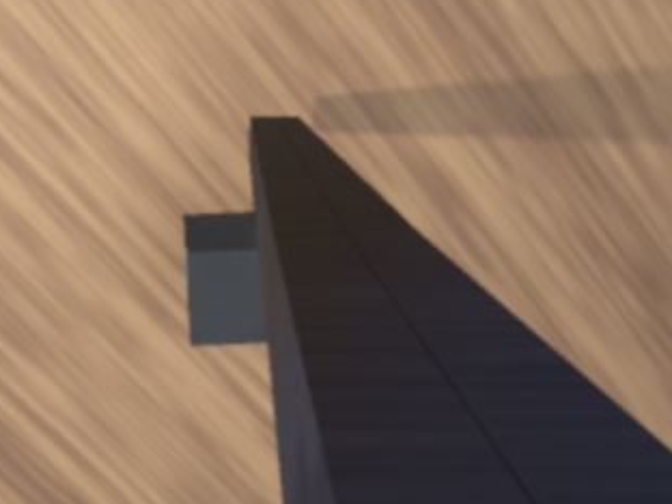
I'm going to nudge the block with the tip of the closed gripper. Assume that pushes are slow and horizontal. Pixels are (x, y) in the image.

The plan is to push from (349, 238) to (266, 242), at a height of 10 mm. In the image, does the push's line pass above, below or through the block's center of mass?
Above it

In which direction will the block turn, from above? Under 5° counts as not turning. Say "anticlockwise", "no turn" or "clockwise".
anticlockwise
